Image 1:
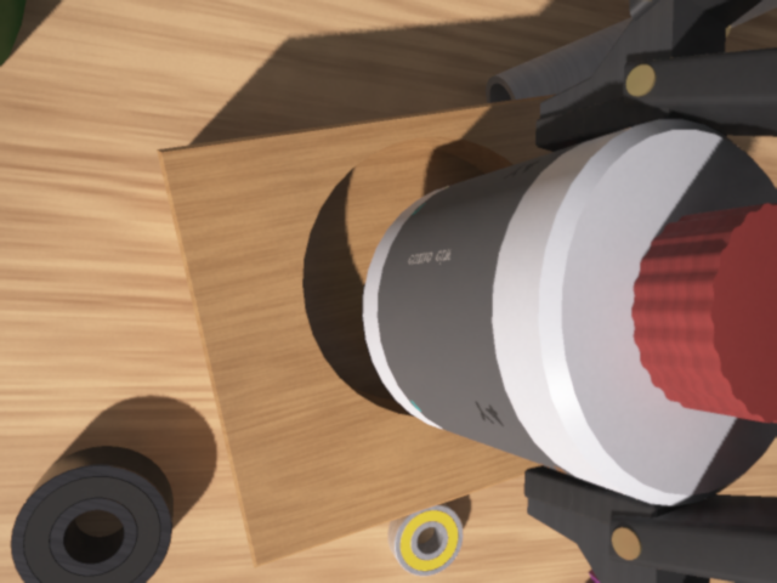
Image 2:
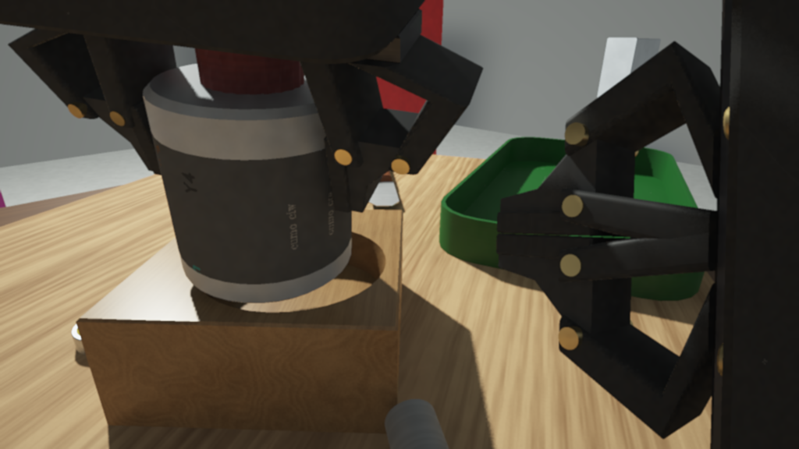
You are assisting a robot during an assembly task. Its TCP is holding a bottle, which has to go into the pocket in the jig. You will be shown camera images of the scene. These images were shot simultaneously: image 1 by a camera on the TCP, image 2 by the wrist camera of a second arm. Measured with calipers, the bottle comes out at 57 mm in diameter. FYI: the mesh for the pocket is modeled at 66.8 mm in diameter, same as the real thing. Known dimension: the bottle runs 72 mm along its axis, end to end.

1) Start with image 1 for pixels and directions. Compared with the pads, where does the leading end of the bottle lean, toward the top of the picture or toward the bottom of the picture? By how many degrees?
Down, 0.9°
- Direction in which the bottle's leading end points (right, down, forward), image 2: [-0.07, 0.85, 0.52]
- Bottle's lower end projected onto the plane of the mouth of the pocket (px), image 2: [272, 265]
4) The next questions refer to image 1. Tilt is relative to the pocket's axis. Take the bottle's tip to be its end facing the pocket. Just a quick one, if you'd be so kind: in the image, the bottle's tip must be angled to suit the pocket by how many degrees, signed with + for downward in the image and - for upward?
-6.4°
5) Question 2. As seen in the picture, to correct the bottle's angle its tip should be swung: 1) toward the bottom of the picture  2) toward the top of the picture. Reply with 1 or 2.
2
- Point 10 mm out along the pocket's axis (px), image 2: [293, 236]
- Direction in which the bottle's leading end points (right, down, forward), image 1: [-0.45, 0.01, 0.89]
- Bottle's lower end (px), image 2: [270, 253]
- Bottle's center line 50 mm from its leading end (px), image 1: [644, 310]
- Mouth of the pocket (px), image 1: [442, 279]
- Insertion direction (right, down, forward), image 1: [-0.32, -0.08, 0.95]
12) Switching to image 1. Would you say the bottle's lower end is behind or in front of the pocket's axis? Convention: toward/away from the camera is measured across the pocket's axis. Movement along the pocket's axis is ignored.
Behind
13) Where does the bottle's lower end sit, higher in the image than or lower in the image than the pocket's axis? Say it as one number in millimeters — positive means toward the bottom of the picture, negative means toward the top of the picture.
5.3
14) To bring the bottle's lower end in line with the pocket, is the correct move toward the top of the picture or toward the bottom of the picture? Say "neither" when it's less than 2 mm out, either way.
Up
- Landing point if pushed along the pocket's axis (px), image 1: [462, 306]
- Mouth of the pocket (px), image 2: [295, 261]
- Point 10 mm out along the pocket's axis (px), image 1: [459, 282]
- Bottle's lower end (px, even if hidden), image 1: [471, 308]
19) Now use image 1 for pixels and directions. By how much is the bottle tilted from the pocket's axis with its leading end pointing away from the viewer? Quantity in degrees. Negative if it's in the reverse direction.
-7.0
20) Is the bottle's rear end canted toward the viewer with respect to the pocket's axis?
No
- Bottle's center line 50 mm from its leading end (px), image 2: [257, 116]
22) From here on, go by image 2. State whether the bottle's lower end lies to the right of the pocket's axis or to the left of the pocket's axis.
Left
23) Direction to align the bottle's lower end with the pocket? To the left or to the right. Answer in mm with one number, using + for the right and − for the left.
8.3
